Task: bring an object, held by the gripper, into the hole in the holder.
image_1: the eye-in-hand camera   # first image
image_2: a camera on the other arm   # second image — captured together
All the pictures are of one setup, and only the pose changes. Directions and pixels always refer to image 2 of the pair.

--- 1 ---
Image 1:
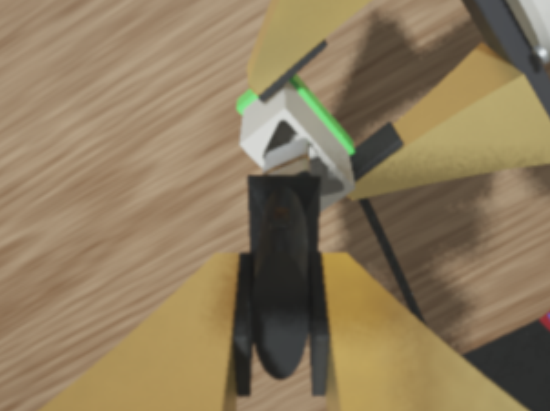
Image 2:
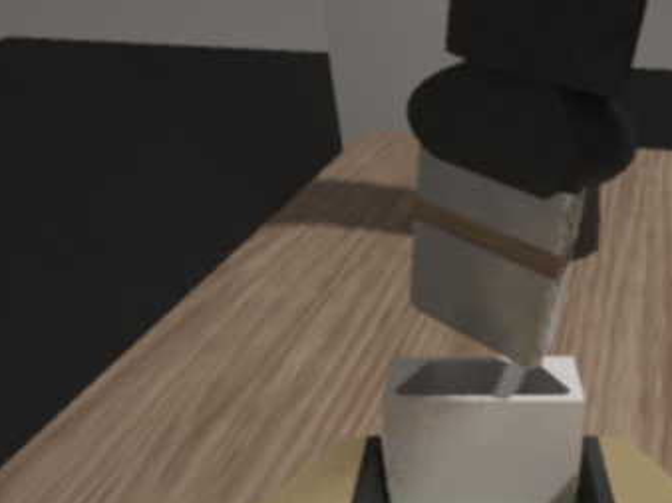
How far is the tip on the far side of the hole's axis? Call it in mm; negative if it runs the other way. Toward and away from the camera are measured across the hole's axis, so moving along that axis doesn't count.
3.6
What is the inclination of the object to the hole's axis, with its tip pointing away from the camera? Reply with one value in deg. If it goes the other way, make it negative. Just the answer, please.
4
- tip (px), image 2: (489, 327)

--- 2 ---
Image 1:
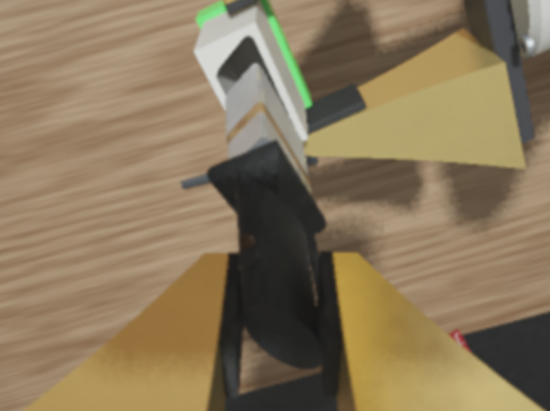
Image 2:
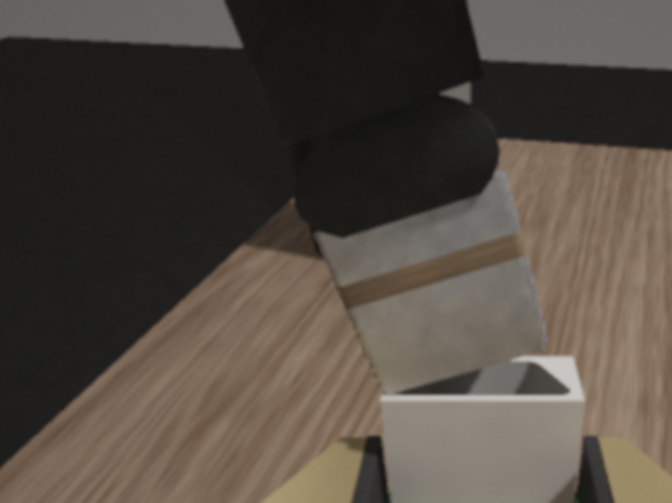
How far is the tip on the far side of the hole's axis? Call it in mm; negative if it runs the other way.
-0.7
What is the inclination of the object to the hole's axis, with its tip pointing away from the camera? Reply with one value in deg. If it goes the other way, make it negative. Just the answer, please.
-2
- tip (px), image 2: (464, 358)

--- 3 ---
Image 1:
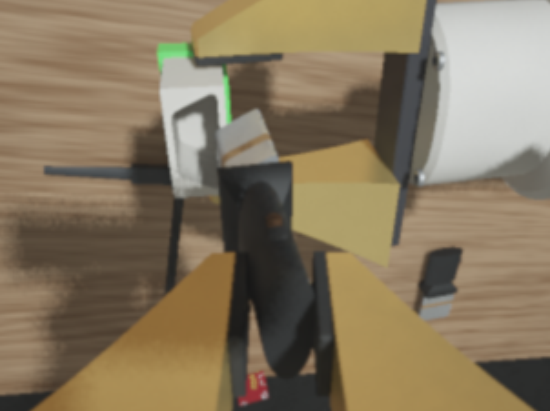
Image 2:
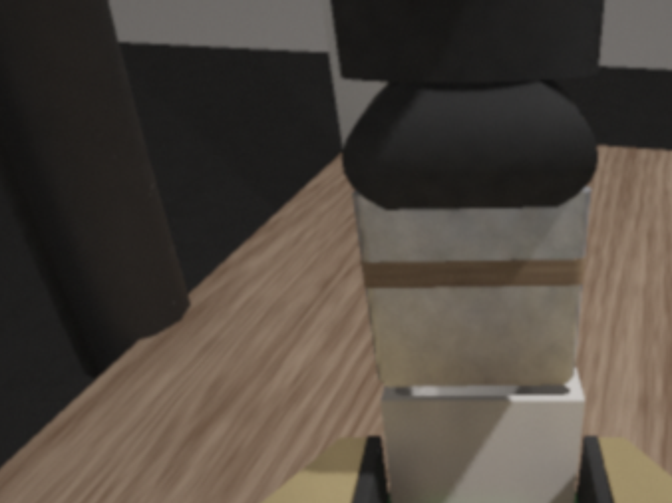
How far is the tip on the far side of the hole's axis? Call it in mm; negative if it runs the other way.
-10.2
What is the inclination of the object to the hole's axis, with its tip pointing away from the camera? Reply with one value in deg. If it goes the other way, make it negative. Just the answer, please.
5
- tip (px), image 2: (476, 365)

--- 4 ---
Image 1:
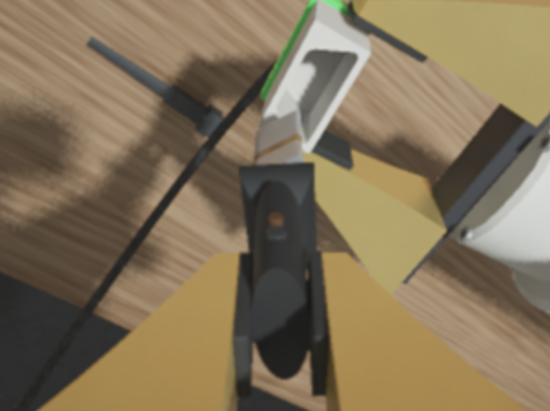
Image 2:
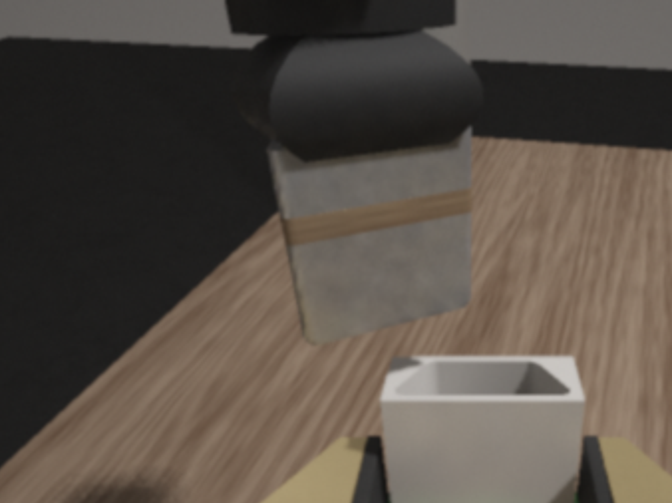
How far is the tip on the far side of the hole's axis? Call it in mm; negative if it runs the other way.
1.4
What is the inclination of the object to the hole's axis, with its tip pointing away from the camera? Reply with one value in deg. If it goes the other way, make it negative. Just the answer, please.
5
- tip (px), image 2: (379, 311)

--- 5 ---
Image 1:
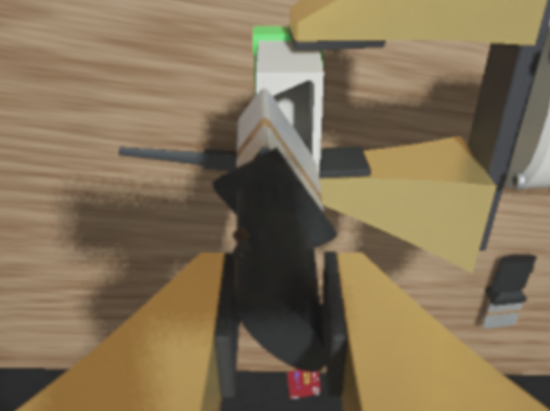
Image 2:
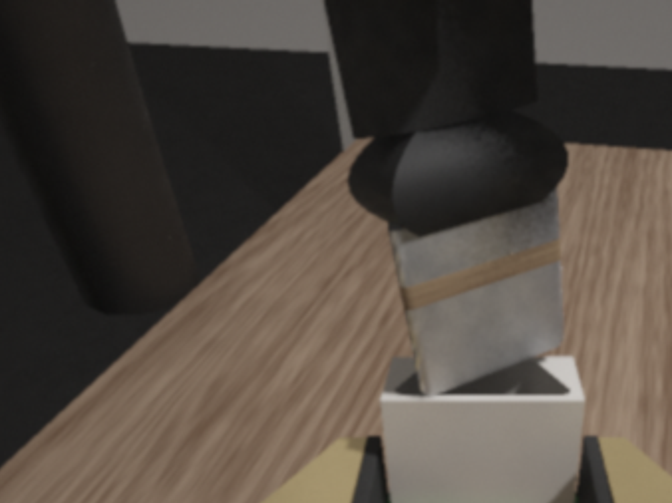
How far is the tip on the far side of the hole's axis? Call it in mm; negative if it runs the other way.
3.8
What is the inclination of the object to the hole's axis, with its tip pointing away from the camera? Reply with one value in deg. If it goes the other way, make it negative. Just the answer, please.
2
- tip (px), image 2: (481, 358)

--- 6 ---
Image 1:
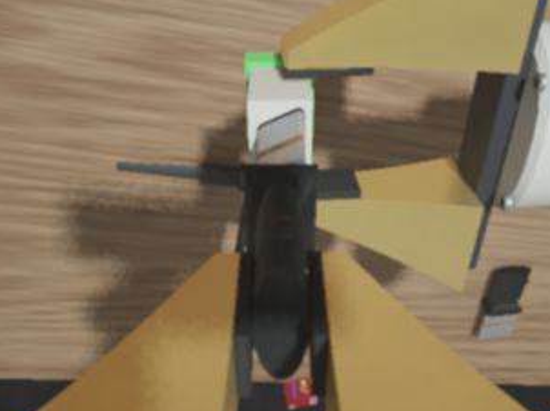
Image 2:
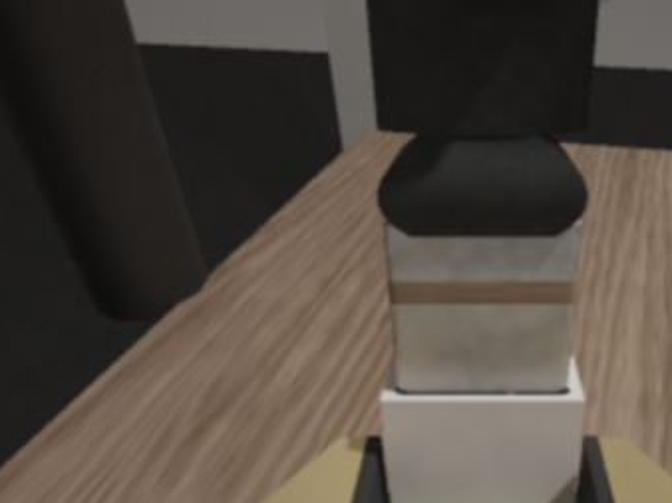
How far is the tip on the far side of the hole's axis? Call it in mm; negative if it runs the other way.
0.0
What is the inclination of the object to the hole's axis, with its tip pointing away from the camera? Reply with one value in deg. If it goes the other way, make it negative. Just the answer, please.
0
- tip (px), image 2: (482, 376)
